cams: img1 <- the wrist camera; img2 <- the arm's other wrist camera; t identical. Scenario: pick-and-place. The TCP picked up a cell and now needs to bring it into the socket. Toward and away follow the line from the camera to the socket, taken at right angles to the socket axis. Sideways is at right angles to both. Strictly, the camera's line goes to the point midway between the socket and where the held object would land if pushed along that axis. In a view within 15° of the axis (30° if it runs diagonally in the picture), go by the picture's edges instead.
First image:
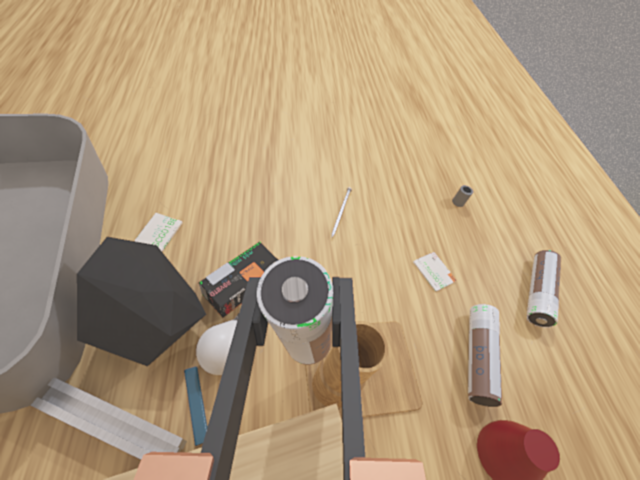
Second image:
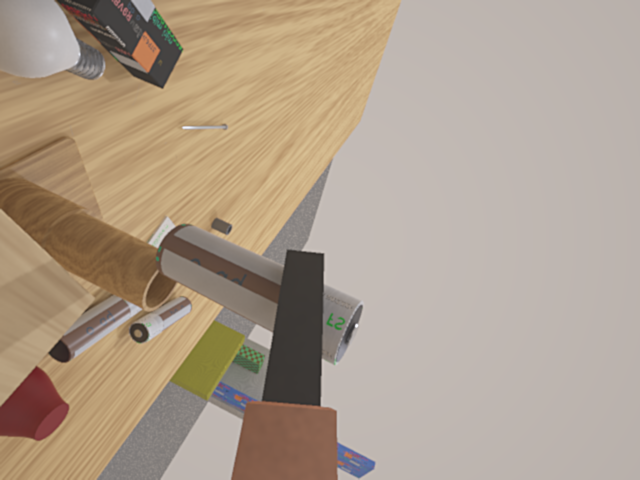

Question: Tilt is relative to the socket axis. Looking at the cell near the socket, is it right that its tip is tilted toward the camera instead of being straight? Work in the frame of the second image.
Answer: No
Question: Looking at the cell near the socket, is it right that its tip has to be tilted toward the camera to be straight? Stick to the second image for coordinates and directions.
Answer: Yes
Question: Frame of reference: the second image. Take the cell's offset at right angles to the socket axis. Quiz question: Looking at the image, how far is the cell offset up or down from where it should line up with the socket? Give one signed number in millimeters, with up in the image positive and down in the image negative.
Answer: +14.4 mm
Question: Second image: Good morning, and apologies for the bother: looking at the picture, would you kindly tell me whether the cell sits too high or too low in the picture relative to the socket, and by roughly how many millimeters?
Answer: Too high, by 14.4 mm
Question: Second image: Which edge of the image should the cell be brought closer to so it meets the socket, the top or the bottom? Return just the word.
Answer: bottom
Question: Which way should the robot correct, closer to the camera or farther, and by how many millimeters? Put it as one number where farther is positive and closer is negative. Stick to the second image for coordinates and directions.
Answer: +24.2 mm
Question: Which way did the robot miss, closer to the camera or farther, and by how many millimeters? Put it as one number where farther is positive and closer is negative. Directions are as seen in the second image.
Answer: -24.2 mm
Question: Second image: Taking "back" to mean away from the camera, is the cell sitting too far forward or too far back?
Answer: too far forward
